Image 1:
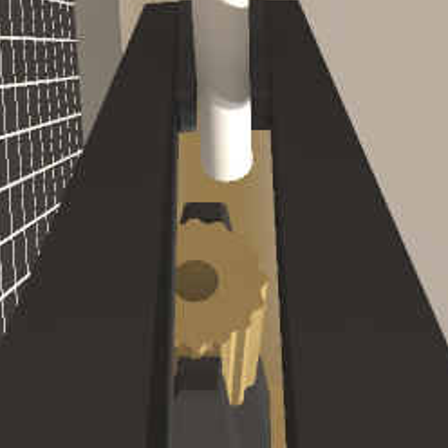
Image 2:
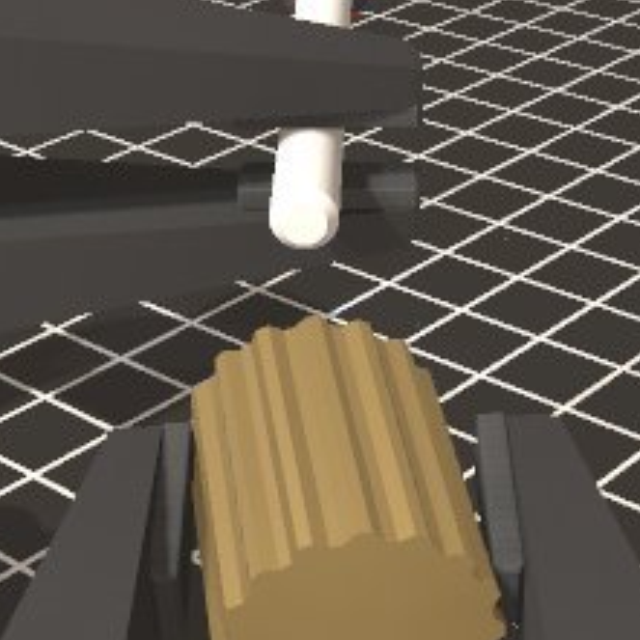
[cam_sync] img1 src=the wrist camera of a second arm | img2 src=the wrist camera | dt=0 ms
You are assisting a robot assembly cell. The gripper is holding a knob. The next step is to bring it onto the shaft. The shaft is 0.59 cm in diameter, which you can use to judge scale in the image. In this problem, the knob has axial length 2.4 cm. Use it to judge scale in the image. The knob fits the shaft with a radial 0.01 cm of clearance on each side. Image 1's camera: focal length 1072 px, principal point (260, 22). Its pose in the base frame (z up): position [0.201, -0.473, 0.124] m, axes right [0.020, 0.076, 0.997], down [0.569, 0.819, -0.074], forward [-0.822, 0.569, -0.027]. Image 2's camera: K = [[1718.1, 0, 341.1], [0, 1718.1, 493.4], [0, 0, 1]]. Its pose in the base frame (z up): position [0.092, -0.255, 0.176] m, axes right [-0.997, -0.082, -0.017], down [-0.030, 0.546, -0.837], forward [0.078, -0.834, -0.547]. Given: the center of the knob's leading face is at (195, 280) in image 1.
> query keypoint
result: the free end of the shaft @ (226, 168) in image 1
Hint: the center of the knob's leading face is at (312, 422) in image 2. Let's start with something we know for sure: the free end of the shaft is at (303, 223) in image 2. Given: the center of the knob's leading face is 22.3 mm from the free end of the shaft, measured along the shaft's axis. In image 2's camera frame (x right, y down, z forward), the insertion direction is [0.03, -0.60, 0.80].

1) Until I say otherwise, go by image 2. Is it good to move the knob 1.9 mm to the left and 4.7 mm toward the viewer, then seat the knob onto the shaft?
No. Swing the knob's tail end 10° to the left and 2° toward the viewer, pivoting on its leading end. Then make that move, and slide it straight on.
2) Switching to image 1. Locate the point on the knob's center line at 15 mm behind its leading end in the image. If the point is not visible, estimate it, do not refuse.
(194, 332)
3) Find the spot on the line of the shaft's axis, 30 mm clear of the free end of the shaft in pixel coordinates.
(233, 325)
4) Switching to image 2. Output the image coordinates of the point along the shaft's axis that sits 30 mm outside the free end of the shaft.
(284, 427)
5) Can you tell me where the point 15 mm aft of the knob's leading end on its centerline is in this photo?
(341, 554)
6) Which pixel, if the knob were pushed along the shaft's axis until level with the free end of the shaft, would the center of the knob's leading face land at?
(322, 274)
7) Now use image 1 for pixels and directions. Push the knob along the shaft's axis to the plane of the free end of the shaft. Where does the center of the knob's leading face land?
(186, 160)
